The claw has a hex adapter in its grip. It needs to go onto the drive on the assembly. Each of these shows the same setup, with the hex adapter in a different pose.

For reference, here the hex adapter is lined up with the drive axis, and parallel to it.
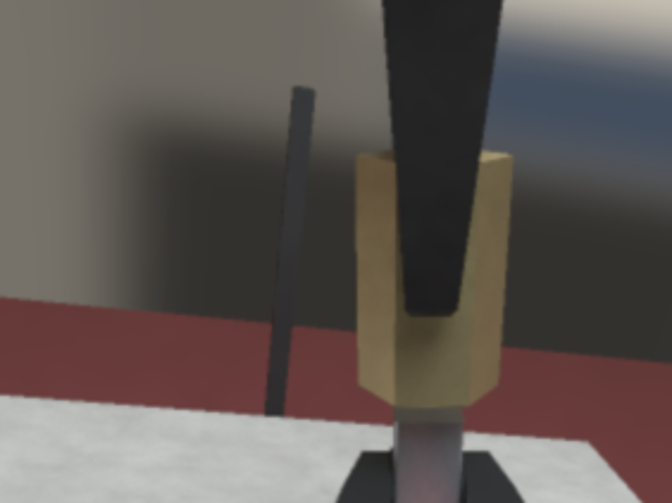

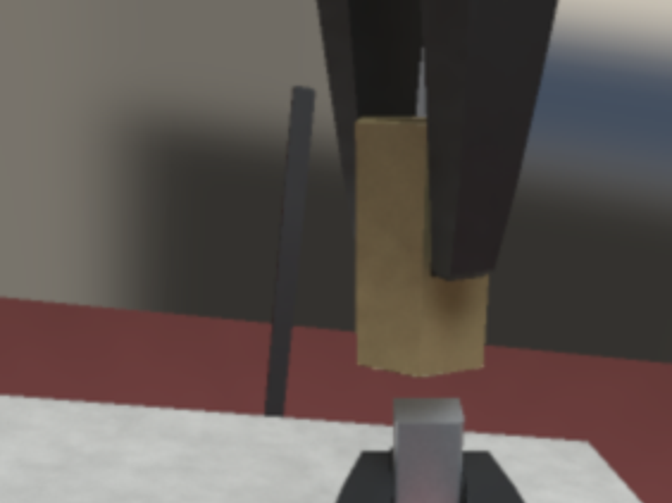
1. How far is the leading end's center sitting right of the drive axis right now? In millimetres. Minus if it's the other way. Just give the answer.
-1.7

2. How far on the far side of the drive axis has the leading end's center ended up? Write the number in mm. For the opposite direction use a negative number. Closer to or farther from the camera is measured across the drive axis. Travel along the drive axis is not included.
+2.3
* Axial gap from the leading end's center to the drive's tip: 9.7 mm

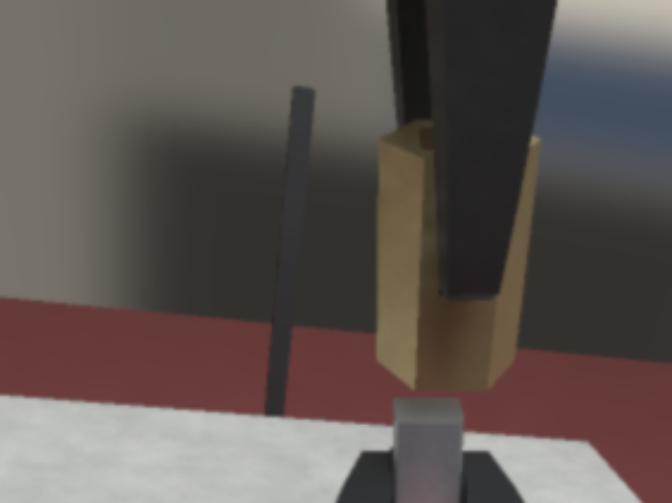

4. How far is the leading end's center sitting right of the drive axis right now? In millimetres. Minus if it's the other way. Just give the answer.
+3.1

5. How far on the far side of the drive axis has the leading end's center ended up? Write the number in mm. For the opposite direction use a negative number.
+4.2
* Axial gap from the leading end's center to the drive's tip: 8.1 mm

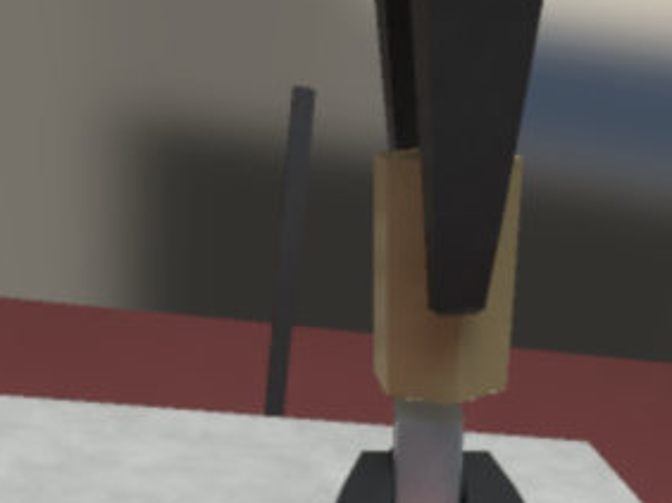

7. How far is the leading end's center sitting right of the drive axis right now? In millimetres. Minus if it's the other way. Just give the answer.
+1.9

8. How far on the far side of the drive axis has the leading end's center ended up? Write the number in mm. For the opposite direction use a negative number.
+3.3
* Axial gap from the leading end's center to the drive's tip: 4.5 mm

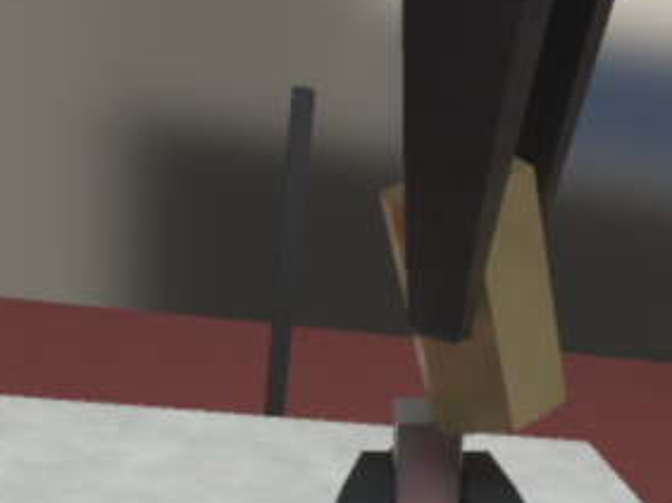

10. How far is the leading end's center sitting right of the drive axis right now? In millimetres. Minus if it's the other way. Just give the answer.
+12.4

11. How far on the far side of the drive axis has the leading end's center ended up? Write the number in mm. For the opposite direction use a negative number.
-3.8
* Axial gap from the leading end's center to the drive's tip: 3.0 mm

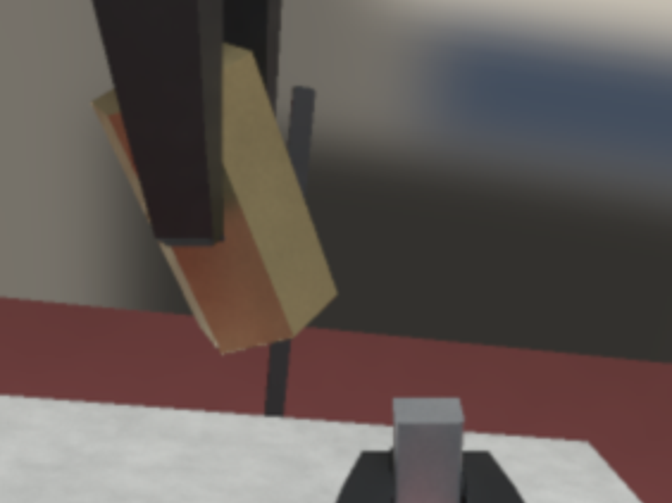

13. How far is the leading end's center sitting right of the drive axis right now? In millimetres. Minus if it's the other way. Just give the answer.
-28.6

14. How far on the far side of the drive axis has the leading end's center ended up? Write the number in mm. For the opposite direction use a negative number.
-0.8
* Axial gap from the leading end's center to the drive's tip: 19.0 mm

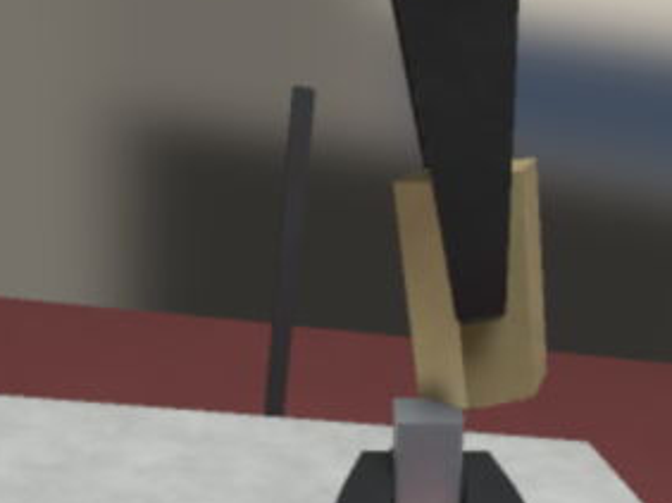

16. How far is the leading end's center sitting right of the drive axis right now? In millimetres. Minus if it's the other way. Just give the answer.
+10.4

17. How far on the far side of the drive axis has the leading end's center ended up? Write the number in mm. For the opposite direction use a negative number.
+9.6
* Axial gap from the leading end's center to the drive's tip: 1.8 mm

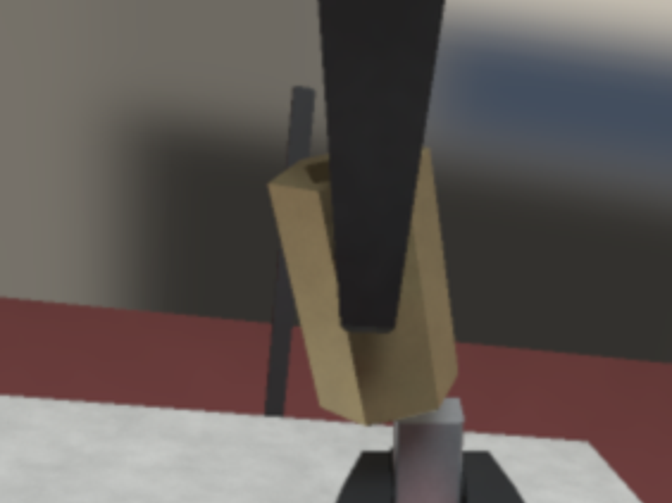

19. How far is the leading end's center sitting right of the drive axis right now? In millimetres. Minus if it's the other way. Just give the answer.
-7.0

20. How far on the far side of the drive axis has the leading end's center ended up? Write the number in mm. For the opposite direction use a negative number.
-3.5
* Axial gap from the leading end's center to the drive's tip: 4.9 mm
